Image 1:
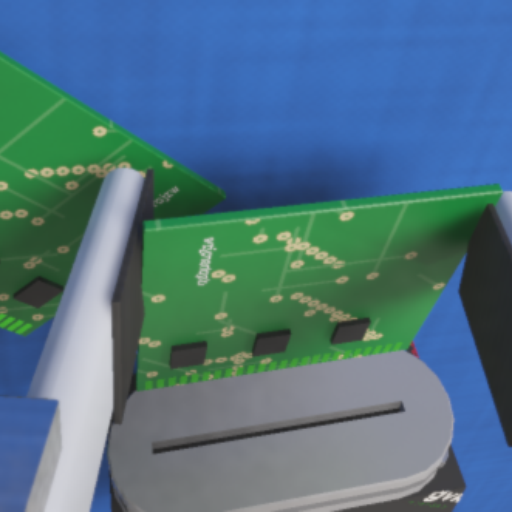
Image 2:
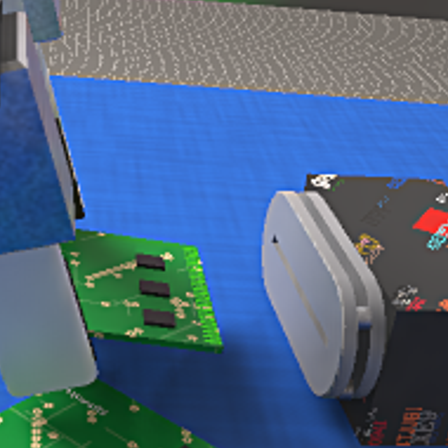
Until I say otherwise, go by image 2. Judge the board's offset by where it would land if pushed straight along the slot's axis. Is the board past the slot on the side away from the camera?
No
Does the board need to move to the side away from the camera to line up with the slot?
Yes
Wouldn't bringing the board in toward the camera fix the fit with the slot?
No
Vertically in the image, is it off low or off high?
Low
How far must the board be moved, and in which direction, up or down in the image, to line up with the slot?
3 mm up
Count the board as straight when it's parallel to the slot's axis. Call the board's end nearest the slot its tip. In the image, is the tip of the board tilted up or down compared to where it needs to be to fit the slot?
down
